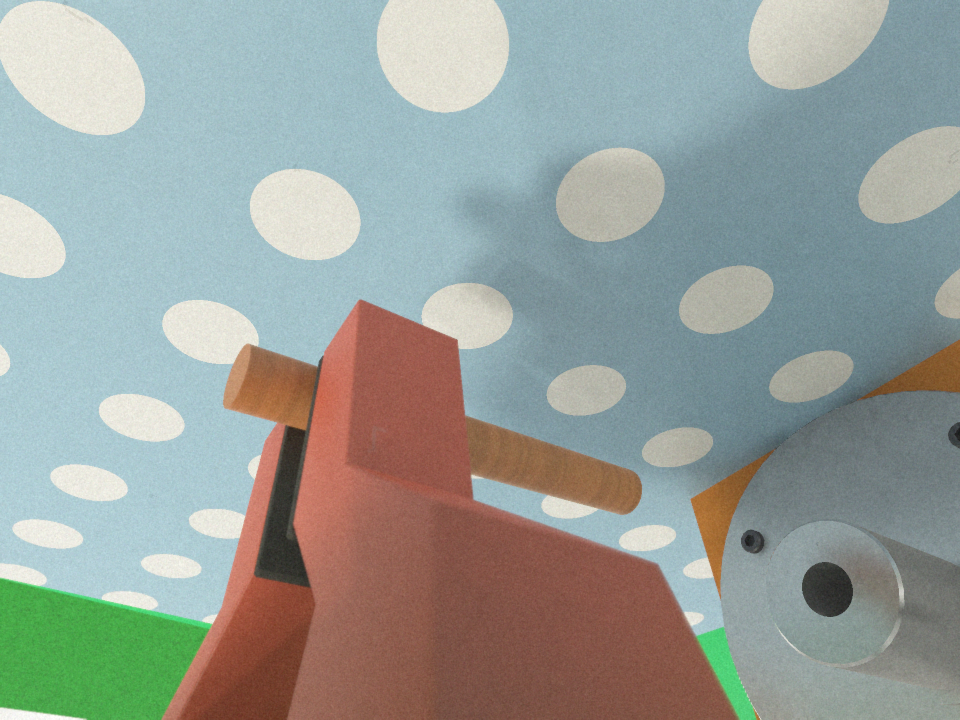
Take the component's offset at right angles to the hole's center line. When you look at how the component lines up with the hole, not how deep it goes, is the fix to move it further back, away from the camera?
No

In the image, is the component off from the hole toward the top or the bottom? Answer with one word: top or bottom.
top

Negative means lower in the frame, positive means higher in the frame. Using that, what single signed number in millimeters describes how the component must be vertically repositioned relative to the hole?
-4.4 mm

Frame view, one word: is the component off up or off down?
up

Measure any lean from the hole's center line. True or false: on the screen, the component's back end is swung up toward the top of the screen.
False

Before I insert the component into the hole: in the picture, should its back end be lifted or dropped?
Lifted

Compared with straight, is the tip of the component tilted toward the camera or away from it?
The tip is tilted 7° away from the camera.

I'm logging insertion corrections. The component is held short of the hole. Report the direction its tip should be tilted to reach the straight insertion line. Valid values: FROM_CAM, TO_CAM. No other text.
TO_CAM
